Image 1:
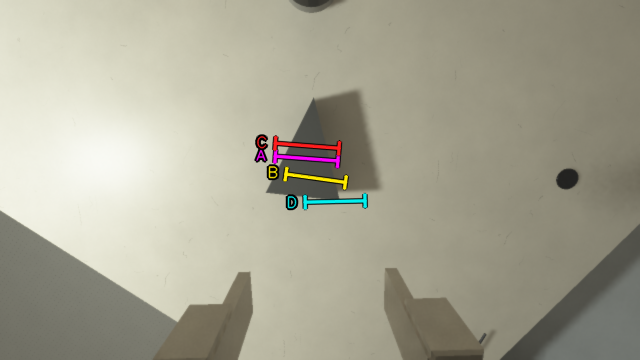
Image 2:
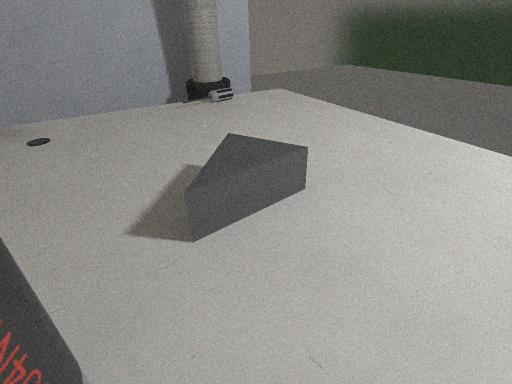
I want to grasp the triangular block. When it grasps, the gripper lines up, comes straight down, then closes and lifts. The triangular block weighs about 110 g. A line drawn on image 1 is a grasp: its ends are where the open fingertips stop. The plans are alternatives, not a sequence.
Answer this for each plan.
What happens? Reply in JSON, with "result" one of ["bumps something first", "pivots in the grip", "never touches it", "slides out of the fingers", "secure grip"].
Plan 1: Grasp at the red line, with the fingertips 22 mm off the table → {"result": "secure grip"}
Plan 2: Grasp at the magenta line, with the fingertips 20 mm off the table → {"result": "secure grip"}
